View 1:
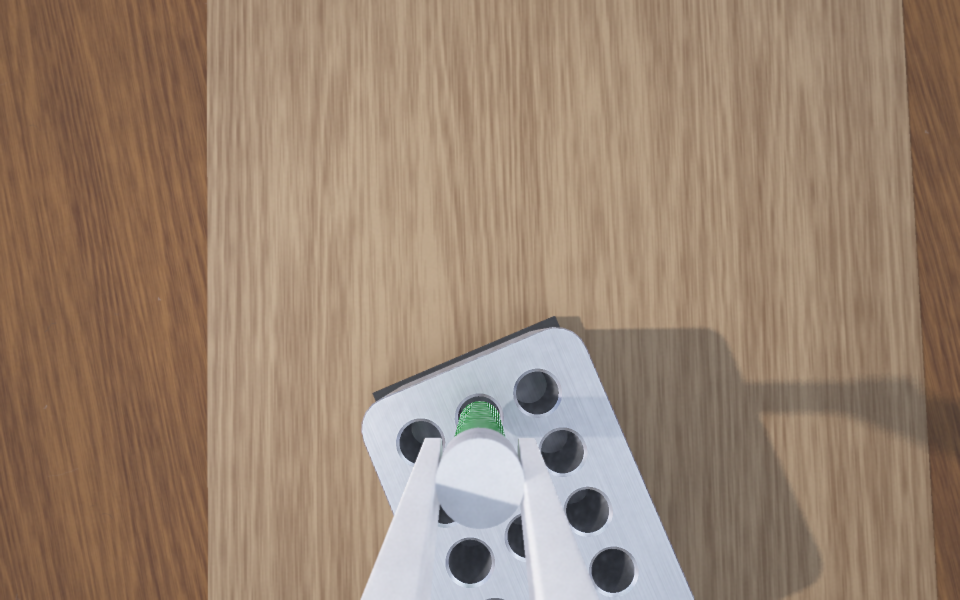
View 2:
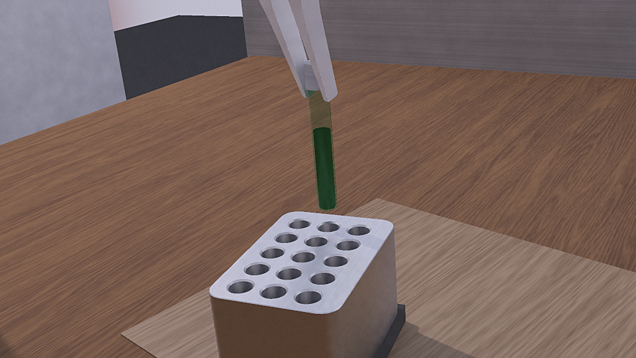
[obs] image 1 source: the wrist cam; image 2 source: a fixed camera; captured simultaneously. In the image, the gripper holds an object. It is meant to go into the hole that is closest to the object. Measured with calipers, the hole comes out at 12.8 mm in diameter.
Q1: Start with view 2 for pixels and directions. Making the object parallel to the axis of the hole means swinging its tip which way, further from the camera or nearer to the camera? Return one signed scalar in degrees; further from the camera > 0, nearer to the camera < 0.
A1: 0.3

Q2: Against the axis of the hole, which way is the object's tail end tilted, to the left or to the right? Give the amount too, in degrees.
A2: right, 0.1 degrees

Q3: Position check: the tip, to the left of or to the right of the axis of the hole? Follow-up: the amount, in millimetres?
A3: right, 0.4 mm

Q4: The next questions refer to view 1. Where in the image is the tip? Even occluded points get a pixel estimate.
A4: [480, 421]

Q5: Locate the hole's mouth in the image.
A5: [479, 418]

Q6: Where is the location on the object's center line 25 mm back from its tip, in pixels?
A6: [480, 433]

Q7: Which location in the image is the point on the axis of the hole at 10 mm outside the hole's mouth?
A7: [479, 422]

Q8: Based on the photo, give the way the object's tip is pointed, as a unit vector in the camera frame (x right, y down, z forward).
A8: [0.00, 0.06, 1.00]

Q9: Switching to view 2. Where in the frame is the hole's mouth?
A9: [328, 226]

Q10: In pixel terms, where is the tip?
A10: [327, 207]

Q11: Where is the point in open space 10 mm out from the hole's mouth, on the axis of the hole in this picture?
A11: [327, 211]

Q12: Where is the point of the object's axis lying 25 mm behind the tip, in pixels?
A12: [324, 167]

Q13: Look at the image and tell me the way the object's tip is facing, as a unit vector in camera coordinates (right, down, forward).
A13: [0.08, 0.93, 0.36]

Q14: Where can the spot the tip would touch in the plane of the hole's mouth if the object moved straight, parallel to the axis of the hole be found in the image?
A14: [329, 226]

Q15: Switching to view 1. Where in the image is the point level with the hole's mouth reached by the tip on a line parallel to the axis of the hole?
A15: [479, 417]

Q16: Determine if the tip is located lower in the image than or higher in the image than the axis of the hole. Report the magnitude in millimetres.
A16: higher, 0.3 mm
